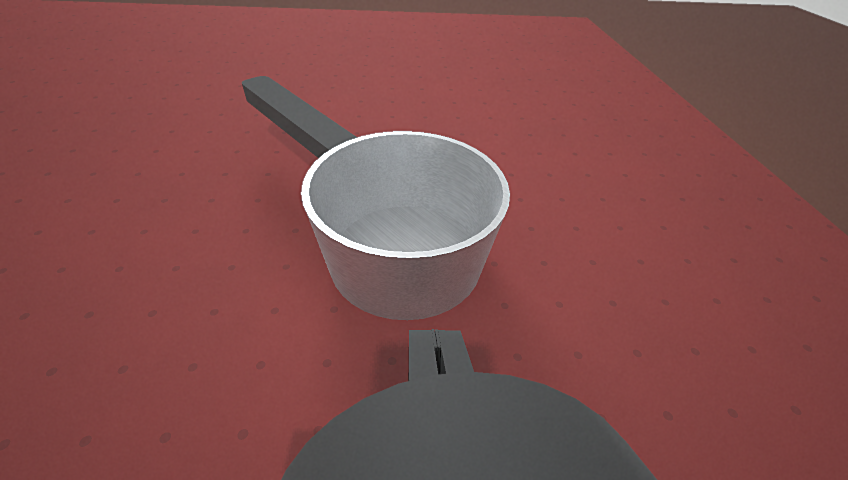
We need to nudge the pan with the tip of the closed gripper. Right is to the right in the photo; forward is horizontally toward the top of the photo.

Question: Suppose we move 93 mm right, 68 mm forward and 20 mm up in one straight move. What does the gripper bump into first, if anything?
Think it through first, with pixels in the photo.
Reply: Path of the gripper's tip: (433, 351) to (614, 215)
Height above the table: 37 mm to 57 mm
Nothing is in the way.
Answer: Nothing

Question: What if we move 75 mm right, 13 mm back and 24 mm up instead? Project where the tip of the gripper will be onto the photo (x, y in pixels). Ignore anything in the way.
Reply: (650, 353)

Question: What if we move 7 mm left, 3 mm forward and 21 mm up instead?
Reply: (419, 315)

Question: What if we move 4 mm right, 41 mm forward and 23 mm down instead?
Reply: (437, 303)

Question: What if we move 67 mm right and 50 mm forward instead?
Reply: (562, 265)

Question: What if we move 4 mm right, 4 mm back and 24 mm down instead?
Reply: (438, 387)
